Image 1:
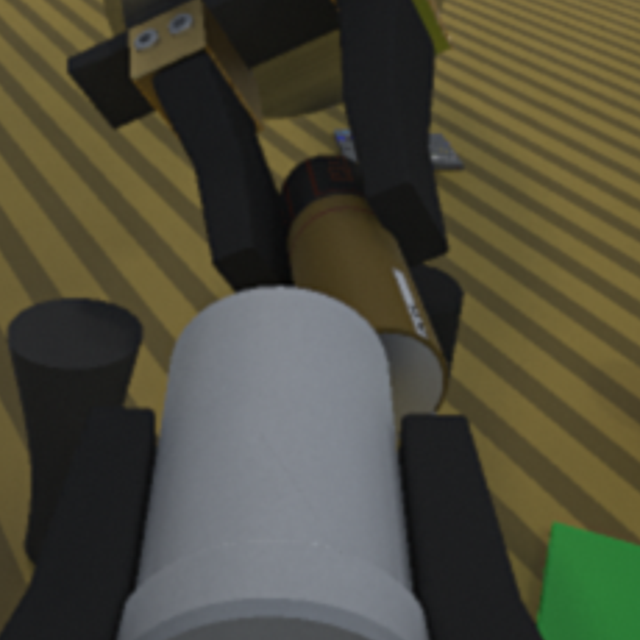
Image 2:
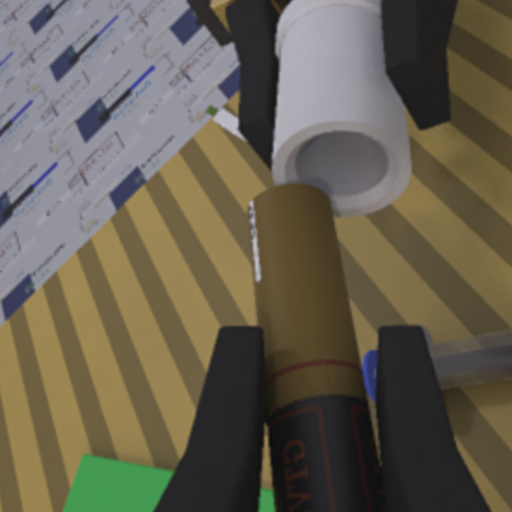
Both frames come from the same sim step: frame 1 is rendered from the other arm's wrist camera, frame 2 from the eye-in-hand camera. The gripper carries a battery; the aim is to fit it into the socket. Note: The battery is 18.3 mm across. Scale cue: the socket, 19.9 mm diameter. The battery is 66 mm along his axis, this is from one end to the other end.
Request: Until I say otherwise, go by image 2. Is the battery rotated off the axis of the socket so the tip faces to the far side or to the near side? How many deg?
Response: near side, 5°
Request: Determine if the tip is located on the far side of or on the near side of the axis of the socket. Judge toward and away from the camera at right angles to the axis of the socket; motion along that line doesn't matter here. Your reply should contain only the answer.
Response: far side
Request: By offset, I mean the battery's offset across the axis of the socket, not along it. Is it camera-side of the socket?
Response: No.
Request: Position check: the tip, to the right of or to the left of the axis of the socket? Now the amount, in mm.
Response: left, 11.0 mm
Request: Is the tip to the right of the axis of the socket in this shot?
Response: no
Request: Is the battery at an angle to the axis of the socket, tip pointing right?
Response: no
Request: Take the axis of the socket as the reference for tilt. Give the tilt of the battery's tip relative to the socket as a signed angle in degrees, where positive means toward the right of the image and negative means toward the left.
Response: -9°
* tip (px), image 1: (383,386)
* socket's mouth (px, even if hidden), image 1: (279,375)
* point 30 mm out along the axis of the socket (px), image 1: (281,246)
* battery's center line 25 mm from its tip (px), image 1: (356,298)
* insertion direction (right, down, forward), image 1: [-0.01, 0.49, -0.87]
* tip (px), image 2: (289,208)
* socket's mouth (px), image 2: (341,172)
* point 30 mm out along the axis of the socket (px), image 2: (343,293)
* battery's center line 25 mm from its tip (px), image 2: (303,312)
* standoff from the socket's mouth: 1.8 mm
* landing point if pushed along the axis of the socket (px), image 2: (289,201)
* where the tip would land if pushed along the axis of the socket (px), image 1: (384,395)
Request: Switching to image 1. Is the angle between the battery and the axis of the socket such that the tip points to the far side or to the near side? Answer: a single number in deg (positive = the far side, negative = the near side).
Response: -8
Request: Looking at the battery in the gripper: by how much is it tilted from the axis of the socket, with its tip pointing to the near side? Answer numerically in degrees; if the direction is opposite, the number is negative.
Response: +8
